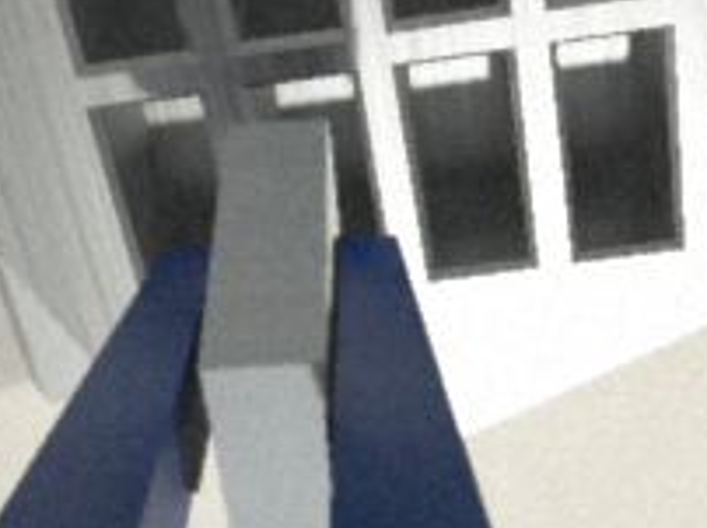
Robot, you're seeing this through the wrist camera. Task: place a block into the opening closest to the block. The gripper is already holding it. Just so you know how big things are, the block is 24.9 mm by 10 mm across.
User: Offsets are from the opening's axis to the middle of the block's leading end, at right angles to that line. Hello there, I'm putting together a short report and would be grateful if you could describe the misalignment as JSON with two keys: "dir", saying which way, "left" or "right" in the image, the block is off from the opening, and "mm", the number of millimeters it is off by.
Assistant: {"dir": "left", "mm": 3.0}

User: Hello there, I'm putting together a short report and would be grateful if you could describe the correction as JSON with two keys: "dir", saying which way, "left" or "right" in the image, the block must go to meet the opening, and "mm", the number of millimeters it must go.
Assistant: {"dir": "right", "mm": 3.0}

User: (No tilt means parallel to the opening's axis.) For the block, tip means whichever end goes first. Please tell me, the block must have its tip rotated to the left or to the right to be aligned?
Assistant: To the right.

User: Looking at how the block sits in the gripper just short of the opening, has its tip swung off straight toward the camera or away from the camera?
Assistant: Its tip has swung 7° toward the camera.

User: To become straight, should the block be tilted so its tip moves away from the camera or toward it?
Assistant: It should be tilted so its tip moves away from the camera.

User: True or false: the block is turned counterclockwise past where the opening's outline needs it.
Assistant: False

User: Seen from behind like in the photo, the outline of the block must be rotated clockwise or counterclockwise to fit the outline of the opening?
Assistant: counterclockwise
